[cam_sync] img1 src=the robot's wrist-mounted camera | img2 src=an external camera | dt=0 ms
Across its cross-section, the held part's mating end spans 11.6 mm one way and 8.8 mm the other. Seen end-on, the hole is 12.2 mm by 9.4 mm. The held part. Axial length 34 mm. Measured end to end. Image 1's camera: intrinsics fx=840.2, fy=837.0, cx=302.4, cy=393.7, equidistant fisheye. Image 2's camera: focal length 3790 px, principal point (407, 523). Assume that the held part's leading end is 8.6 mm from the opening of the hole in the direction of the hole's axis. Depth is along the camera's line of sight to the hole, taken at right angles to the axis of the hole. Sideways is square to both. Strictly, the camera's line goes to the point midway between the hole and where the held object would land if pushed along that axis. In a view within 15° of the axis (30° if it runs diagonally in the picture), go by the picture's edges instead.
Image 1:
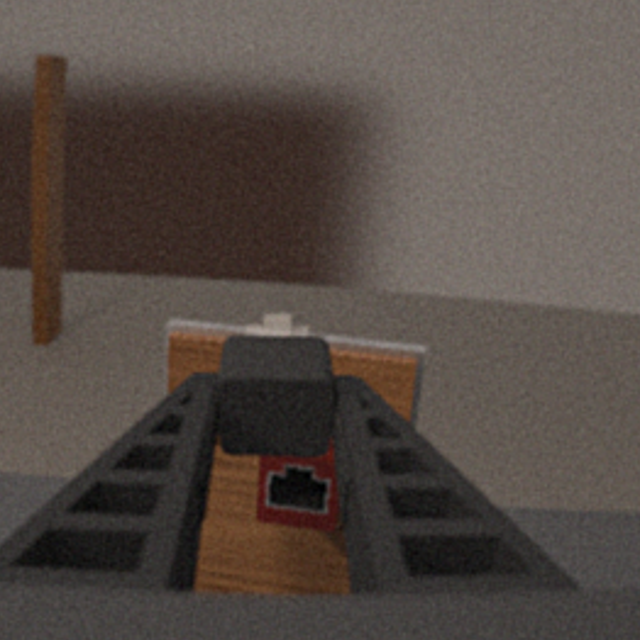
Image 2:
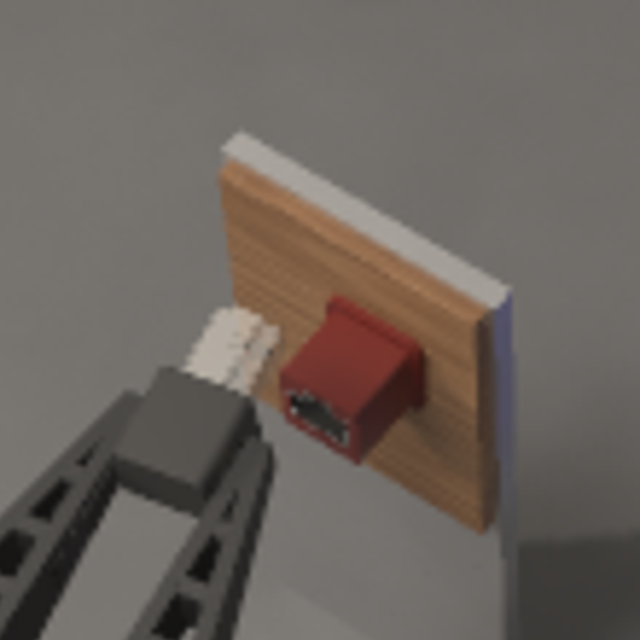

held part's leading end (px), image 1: (276, 341)
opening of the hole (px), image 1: (297, 493)
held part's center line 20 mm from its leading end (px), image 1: (275, 383)
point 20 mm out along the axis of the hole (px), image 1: (280, 537)
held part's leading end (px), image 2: (253, 327)
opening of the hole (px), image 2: (319, 418)
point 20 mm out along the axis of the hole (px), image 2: (249, 497)
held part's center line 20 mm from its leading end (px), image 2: (199, 422)
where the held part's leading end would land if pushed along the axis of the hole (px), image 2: (284, 292)
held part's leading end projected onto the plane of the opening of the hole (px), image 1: (284, 330)
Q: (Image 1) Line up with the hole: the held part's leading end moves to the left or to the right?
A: right
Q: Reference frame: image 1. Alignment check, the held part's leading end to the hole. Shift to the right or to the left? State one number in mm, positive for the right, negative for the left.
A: +17.2
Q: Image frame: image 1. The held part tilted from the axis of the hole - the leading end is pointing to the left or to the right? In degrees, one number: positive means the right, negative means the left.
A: -12
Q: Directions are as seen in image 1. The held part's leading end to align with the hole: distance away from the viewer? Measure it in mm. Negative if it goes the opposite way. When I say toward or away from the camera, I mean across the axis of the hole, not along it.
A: +30.5
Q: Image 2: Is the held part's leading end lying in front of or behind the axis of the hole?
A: in front
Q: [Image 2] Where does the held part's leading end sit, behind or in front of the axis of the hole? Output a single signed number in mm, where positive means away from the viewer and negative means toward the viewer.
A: -29.5
